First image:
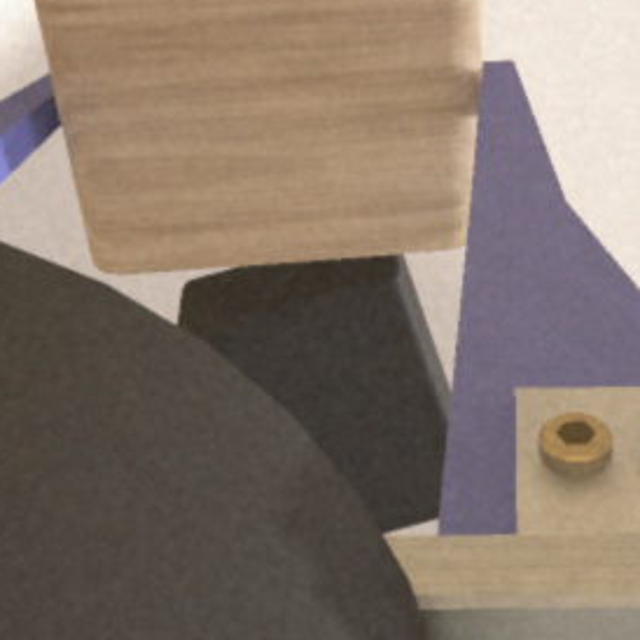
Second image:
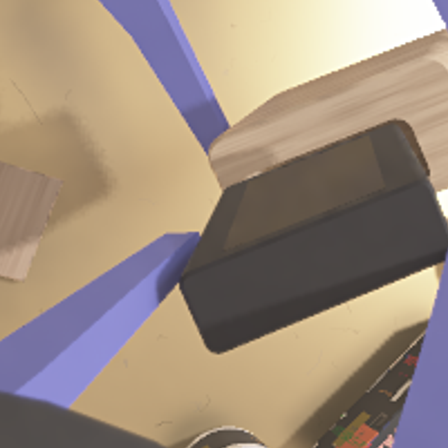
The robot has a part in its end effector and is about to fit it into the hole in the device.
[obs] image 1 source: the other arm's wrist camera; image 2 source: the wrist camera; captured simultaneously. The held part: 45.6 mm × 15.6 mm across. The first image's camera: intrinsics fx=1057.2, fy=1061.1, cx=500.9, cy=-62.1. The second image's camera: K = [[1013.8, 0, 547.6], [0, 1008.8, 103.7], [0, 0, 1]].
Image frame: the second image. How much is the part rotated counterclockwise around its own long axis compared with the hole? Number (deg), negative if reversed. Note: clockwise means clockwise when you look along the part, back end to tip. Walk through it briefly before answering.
Across its tip, its midline runs from (234, 217) to (405, 150)
Matched to the hole, that would run from (236, 220) to (404, 147)
So it's rolled about 2° clockwise
Answer: -2

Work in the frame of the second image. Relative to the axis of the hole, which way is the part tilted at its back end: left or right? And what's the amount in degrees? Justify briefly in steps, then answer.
Tip at (321, 183)
50 mm back along its center line: (321, 230)
If it were straight, that would be at (268, 252)
The difference has a component of 52.1 px right
At about 5.08 px/mm, that's 52.1 / 5.08 = 10.3 mm
Its back end leans asin(10.3 / 50) = 12° that way, so its tip points left
Answer: 12 deg right

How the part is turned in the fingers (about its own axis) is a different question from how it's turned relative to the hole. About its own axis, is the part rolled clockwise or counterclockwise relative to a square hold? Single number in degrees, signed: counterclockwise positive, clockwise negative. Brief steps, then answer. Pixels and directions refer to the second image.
Across its tip, its midline runs from (234, 217) to (405, 150)
Square in the fingers, that would run from (228, 189) to (411, 177)
So it's rolled about 18° counterclockwise
Answer: 18

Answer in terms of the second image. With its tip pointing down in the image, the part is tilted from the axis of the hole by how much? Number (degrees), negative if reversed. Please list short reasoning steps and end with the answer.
Tip at (321, 183)
50 mm back along its center line: (321, 230)
If it were straight, that would be at (268, 252)
The difference has a component of 19.6 px up in the image
At about 4.82 px/mm, that's 19.6 / 4.82 = 4.1 mm
Its back end leans asin(4.1 / 50) = 5° that way, so its tip points down in the image
Answer: 5

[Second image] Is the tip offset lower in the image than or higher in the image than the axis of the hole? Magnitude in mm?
5.2 mm higher

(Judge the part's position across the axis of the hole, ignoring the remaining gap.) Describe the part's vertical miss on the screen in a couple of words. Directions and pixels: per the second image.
Too far up

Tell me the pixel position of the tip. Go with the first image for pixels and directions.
(287, 277)

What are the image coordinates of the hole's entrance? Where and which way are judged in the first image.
(265, 184)

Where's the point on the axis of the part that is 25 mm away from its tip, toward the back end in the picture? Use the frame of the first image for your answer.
(322, 359)

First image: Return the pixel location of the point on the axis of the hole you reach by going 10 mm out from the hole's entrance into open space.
(269, 223)

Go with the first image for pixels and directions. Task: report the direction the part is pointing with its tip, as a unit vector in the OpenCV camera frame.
[-0.20, -0.85, -0.48]

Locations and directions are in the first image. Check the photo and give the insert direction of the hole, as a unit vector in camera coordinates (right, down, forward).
[0.02, -0.88, -0.47]

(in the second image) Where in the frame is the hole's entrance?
(334, 181)

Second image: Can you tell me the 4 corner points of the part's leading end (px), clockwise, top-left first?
(223, 191), (395, 124), (415, 175), (246, 243)

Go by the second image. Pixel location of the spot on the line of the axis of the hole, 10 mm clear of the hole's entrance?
(326, 191)

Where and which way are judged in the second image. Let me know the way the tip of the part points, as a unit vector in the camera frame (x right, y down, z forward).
[-0.22, -0.11, 0.97]

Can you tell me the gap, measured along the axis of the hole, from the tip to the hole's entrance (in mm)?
20.8

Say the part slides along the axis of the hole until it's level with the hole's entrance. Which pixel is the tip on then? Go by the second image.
(337, 162)

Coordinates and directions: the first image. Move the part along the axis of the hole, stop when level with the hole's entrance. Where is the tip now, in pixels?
(279, 198)

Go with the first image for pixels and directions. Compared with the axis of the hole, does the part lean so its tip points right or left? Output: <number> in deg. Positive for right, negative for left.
-13

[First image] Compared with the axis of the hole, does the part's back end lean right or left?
right

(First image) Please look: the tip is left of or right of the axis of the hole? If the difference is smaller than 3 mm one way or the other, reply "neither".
neither

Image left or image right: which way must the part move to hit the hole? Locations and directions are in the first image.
Image left
